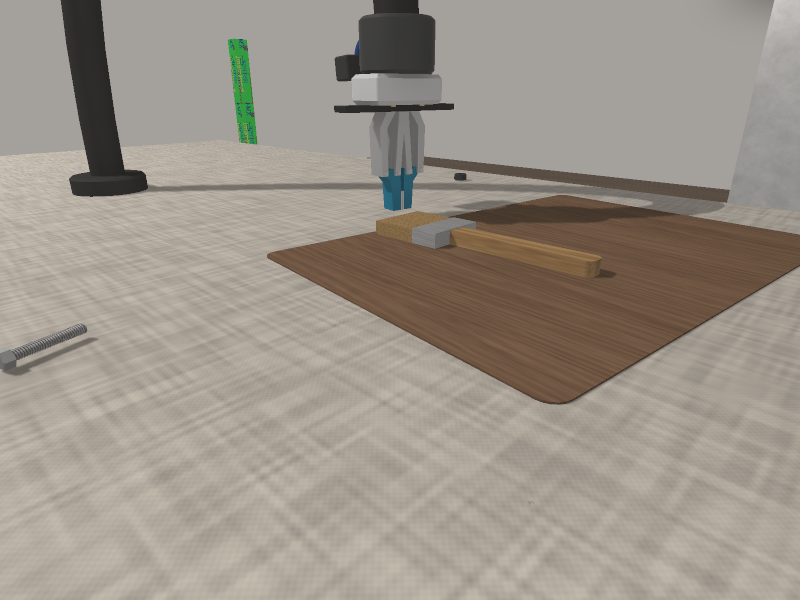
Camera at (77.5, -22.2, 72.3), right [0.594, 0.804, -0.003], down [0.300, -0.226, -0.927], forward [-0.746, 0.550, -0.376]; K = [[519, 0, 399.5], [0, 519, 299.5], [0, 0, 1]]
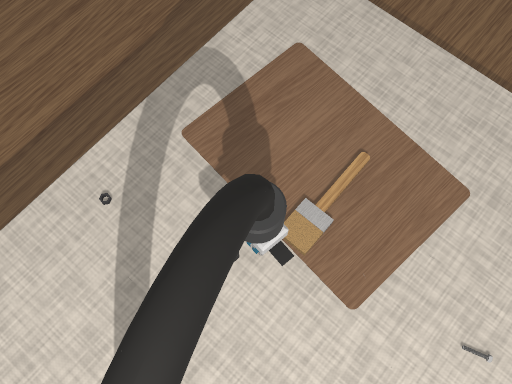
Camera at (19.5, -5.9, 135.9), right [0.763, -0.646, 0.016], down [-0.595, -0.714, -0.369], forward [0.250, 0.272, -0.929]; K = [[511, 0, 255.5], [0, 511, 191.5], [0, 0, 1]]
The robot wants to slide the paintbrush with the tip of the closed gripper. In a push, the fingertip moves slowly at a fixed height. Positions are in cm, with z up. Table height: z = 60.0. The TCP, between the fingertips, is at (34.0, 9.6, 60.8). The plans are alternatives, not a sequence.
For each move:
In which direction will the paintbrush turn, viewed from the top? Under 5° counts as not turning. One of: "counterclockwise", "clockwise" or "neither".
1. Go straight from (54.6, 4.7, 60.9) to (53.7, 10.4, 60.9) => counterclockwise
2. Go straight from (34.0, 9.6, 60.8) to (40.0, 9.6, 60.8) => neither
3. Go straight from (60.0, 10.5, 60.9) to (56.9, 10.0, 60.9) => neither
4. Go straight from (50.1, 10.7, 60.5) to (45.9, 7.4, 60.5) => clockwise
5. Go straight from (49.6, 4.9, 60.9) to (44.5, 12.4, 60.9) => counterclockwise
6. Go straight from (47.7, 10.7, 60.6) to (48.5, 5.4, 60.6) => clockwise
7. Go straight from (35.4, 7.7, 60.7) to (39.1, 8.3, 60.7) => neither
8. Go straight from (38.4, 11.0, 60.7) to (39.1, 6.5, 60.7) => counterclockwise
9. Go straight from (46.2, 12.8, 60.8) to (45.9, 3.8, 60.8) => clockwise
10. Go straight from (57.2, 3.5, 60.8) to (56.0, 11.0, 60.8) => counterclockwise
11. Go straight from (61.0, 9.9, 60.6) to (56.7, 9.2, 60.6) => neither
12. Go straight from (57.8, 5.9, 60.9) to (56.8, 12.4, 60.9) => counterclockwise
